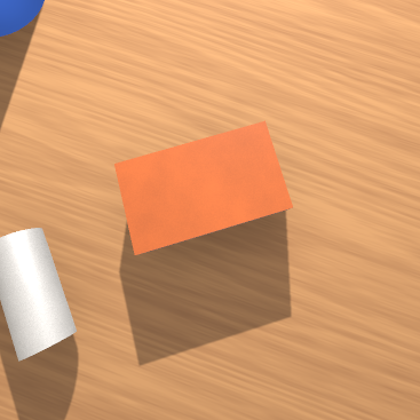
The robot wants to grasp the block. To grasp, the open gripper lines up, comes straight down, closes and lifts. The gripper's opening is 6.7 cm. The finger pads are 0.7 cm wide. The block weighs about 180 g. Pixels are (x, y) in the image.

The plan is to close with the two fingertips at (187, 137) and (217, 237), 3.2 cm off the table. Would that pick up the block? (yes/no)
yes
